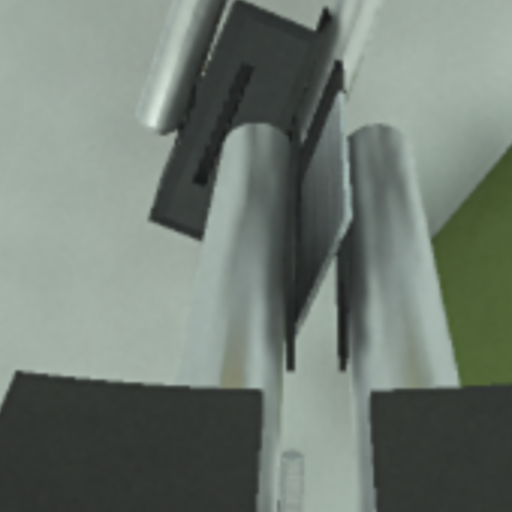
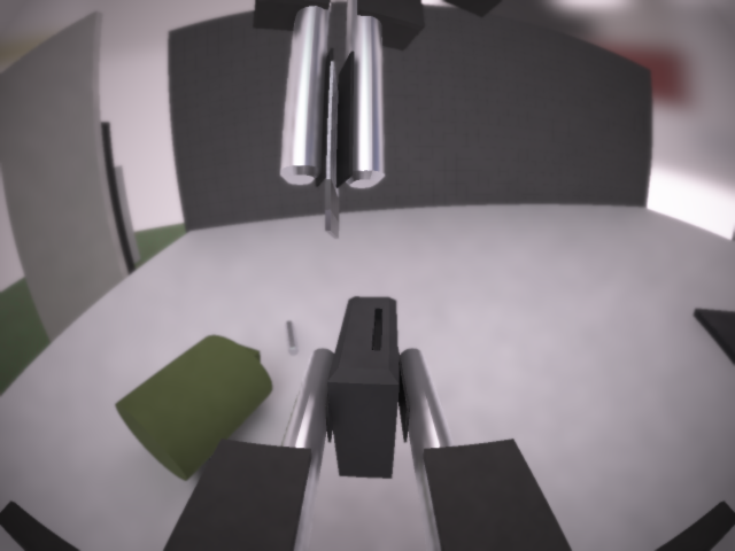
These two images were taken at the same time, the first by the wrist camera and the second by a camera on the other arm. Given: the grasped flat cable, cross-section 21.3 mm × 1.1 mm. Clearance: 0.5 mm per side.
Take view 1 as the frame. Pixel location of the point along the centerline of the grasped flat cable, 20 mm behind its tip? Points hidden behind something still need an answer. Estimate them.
(312, 205)

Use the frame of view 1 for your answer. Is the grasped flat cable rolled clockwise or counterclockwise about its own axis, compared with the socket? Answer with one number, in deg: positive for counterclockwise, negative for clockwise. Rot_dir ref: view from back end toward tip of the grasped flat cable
4.5

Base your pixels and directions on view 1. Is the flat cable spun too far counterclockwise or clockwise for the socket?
Counterclockwise

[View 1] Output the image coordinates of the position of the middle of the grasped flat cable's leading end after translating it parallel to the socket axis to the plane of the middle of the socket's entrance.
(293, 103)

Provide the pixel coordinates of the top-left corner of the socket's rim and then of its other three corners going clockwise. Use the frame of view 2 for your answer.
(375, 307), (382, 307), (380, 349), (372, 349)

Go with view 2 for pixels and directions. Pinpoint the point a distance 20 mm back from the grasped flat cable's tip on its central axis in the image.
(334, 149)

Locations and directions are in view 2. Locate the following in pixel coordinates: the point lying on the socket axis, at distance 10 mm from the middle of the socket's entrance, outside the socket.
(378, 293)

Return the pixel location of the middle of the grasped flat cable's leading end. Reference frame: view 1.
(313, 127)

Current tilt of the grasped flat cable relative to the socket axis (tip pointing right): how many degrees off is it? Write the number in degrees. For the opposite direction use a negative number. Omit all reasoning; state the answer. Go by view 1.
6.8

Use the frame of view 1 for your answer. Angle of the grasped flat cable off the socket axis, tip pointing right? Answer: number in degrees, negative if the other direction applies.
6.8

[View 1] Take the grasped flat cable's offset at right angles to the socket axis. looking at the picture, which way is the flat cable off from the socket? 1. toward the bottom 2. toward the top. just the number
2

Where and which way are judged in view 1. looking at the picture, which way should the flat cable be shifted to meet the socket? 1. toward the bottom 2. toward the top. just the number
1

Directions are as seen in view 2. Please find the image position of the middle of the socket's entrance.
(377, 326)

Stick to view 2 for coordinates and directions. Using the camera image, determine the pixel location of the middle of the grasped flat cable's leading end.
(332, 235)

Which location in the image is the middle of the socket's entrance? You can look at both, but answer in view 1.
(222, 126)

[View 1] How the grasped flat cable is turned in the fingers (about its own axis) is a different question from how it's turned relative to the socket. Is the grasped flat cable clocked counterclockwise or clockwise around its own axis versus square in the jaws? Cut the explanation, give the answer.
clockwise

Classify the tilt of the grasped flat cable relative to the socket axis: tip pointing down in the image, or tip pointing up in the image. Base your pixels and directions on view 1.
up

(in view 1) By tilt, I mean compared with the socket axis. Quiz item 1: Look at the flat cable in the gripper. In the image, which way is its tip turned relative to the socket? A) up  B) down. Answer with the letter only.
A

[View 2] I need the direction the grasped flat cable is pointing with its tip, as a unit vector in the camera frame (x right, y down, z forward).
[0.00, 1.00, 0.04]

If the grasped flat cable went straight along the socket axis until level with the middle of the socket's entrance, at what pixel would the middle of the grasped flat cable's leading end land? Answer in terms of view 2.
(338, 341)

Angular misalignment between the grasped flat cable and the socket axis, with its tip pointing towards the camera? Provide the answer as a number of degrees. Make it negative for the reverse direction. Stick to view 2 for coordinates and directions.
20.0

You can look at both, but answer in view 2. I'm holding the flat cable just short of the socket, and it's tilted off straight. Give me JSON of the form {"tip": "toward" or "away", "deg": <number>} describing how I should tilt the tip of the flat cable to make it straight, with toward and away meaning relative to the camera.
{"tip": "away", "deg": 20.0}
